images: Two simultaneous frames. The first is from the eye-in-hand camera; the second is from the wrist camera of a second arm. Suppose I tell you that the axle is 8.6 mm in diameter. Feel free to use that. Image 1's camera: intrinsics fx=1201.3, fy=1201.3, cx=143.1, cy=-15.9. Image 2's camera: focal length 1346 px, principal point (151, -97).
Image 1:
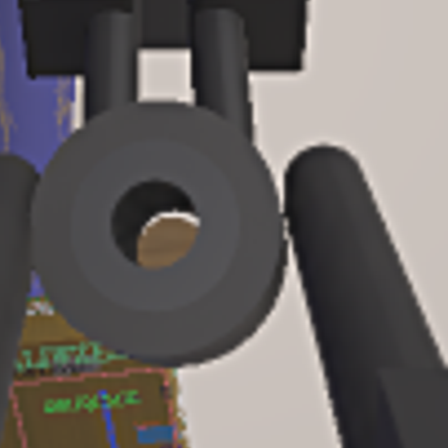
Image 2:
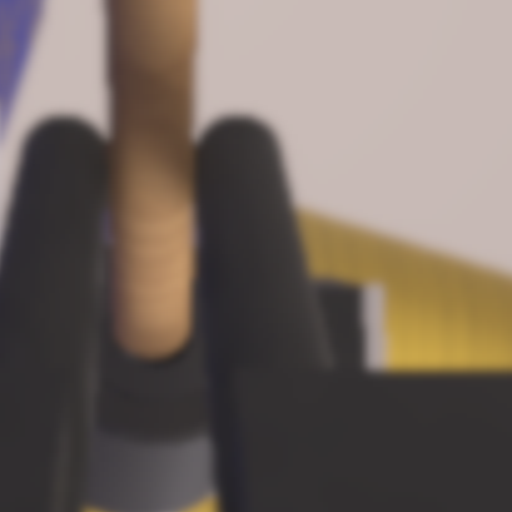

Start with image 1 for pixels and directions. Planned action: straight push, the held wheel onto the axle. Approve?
Not yet. Swing the held wheel's rear end 7° right, pivoting on its leading end. Then push it straight on.
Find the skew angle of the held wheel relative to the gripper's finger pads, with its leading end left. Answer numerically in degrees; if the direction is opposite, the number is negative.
-7
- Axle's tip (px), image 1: (172, 252)
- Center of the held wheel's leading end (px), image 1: (174, 250)
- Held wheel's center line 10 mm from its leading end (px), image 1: (164, 237)
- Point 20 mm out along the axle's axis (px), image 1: (172, 224)
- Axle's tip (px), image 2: (151, 322)
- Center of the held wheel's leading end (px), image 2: (153, 330)
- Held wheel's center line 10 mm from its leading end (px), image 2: (143, 375)
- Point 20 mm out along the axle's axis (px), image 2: (151, 411)
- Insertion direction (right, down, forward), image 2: [0.00, -0.76, -0.65]
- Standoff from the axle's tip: 1.7 mm
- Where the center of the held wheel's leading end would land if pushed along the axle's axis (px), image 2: (153, 322)
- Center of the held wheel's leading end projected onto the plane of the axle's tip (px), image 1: (174, 252)
